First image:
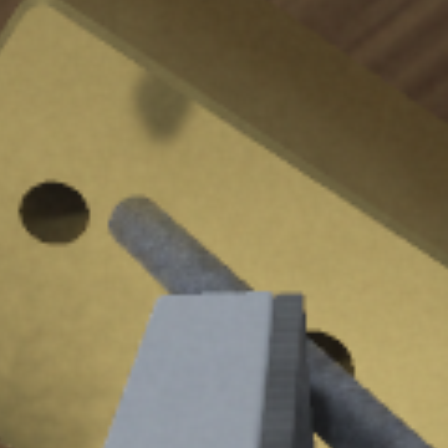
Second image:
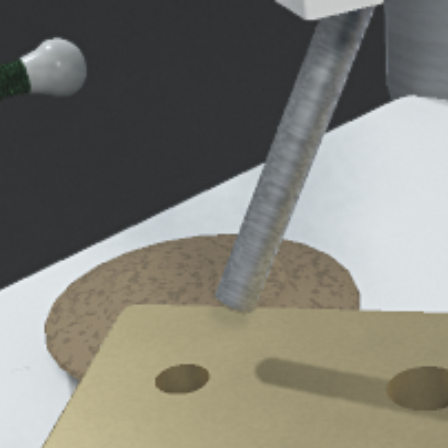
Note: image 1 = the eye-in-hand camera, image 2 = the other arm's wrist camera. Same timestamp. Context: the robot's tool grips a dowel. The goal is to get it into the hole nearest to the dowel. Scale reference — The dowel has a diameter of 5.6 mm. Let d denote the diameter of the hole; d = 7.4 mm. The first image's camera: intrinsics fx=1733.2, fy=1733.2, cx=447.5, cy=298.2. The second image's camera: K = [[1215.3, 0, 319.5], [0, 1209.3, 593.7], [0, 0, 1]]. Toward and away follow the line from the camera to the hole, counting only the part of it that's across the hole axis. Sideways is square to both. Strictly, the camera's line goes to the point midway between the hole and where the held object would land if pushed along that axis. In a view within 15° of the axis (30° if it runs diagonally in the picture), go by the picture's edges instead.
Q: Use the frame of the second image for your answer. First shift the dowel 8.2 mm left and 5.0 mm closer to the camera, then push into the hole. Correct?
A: Not yet. Tilt the dowel's back end 28° left and 9° closer to the camera, pivoting on its tip. Then make that move, and slide it straight in.
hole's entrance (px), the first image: [54, 213]
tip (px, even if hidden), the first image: [132, 218]
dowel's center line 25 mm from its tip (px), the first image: [236, 315]
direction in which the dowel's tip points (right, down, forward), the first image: [-0.52, -0.39, 0.76]
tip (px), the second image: [233, 306]
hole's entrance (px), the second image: [182, 379]
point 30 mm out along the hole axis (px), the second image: [144, 161]
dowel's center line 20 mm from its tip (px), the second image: [289, 162]
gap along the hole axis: 6.9 mm
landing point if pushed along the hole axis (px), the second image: [239, 351]
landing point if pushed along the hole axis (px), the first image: [140, 193]

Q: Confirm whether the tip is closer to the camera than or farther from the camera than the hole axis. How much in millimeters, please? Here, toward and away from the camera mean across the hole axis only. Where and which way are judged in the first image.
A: 5.8 mm closer
